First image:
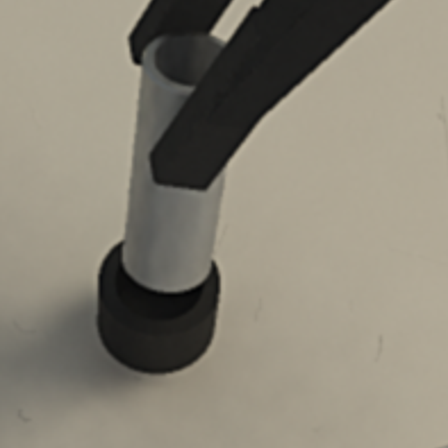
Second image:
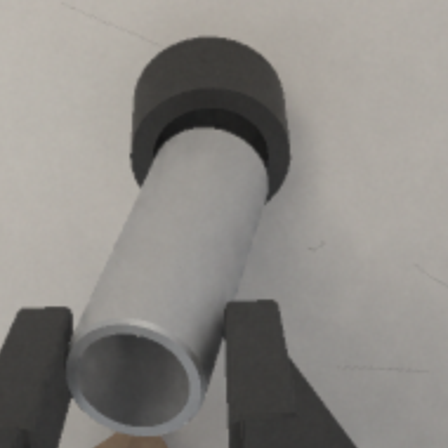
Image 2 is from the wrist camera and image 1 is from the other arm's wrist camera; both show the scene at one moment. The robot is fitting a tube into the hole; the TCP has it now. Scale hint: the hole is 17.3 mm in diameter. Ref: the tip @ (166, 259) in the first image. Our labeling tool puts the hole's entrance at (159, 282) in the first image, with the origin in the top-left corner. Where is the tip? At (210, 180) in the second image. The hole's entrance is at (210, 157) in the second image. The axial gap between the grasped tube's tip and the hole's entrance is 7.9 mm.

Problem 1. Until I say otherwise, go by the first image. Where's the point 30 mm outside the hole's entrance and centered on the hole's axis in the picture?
(166, 194)
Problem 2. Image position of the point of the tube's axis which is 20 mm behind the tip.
(177, 181)
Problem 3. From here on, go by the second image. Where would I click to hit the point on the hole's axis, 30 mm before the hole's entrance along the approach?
(214, 281)
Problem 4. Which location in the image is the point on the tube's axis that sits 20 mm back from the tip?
(181, 254)
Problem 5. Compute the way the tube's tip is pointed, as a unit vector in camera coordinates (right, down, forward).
[0.16, -0.51, 0.84]
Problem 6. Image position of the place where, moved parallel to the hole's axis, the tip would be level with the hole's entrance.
(209, 151)
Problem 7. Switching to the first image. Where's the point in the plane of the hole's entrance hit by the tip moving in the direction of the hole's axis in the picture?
(165, 280)
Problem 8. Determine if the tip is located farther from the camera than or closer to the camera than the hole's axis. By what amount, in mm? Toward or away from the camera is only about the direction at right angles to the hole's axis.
0.4 mm farther
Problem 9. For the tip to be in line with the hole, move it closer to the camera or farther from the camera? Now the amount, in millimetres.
0.4 mm closer
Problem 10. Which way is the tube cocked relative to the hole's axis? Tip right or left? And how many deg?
2 deg left
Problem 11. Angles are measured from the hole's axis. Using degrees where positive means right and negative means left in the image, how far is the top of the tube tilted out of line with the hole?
2°
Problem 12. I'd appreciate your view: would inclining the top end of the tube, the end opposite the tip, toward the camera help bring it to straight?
Yes
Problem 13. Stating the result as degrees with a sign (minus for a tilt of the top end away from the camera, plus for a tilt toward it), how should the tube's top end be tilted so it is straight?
+12°
